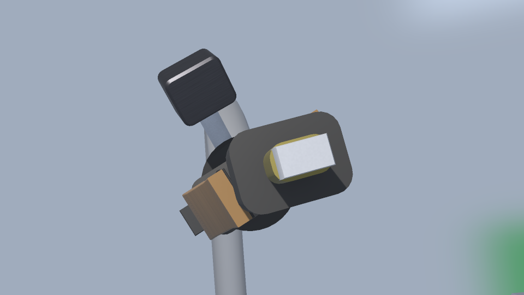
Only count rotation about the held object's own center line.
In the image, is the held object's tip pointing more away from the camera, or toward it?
Toward

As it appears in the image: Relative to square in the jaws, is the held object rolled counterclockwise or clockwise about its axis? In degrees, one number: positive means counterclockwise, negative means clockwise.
-17.2
